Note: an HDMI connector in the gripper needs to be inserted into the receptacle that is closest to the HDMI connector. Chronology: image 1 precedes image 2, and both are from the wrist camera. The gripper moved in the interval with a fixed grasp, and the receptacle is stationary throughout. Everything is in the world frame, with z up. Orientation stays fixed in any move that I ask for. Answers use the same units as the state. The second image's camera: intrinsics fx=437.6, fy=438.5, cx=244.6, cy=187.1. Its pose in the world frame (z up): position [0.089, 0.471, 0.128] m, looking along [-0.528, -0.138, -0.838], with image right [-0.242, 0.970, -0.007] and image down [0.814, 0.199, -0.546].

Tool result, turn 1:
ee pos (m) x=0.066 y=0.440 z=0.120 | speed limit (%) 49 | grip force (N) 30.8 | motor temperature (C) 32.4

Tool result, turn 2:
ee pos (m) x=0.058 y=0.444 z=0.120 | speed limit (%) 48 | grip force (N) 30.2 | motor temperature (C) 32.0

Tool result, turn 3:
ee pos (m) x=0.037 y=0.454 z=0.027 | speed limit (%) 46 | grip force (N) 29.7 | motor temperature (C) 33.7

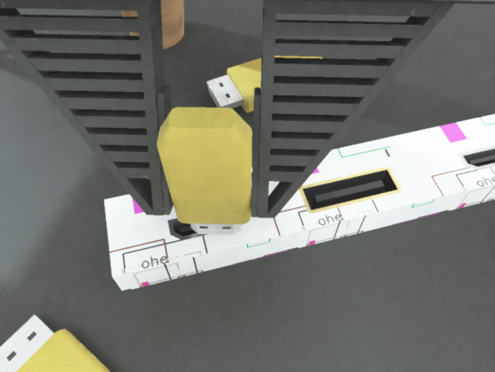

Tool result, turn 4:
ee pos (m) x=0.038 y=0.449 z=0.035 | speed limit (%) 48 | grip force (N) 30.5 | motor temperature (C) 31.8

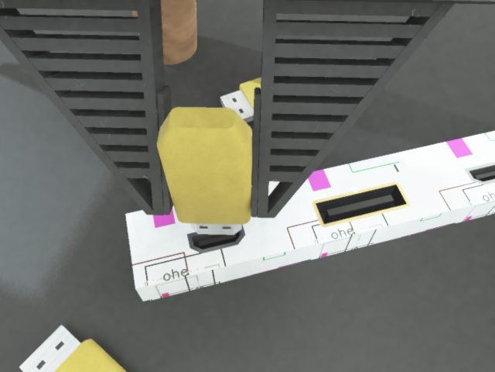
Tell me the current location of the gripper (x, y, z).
x=0.038 y=0.449 z=0.035

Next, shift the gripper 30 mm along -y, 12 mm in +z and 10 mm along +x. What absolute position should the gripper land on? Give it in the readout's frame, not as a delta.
x=0.048 y=0.419 z=0.047

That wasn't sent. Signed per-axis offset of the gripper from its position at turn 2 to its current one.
x=-0.020 y=0.005 z=-0.085

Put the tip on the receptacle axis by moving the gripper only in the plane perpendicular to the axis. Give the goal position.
x=0.037 y=0.448 z=0.035
